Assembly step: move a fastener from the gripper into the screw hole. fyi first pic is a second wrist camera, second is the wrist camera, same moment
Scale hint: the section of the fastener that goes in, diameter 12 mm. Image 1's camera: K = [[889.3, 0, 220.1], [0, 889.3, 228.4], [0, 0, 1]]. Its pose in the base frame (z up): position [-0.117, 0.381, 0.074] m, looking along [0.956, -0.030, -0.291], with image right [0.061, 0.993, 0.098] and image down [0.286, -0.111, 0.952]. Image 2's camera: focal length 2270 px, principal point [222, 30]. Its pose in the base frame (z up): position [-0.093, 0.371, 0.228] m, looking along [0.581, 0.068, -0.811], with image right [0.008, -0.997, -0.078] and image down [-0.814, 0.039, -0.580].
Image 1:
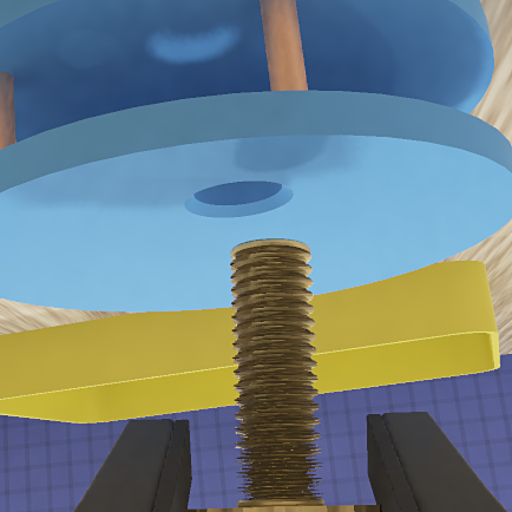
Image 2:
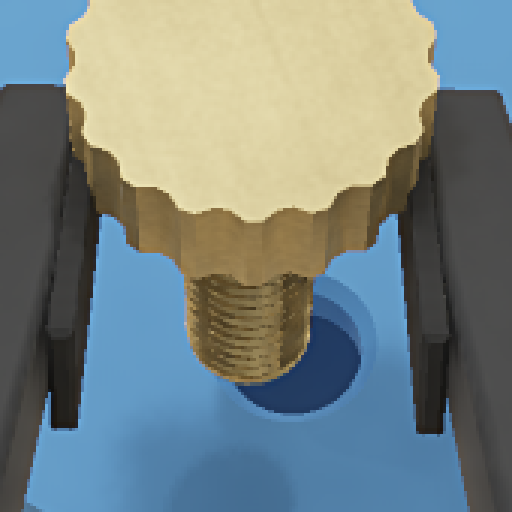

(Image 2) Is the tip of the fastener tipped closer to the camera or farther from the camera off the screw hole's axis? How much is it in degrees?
1° farther
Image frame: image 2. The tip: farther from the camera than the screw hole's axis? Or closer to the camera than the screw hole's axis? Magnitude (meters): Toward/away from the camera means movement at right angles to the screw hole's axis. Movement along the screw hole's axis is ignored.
0.0026 m closer
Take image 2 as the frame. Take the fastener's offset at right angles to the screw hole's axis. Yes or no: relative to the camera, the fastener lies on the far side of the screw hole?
No
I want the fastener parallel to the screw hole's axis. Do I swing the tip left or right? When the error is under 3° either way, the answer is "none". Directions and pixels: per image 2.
Right
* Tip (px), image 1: [270, 249]
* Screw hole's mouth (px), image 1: [239, 200]
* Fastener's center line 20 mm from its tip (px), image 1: [276, 389]
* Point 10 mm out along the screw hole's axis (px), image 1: [246, 264]
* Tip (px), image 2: [248, 330]
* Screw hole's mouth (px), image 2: [293, 344]
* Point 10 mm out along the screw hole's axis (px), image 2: [287, 294]
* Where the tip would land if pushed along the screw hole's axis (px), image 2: [254, 373]
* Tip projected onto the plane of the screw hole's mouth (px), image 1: [263, 190]
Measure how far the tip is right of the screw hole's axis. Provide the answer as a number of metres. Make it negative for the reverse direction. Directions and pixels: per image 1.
0.0037
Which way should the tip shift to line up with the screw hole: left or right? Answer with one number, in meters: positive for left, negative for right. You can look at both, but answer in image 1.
0.0037
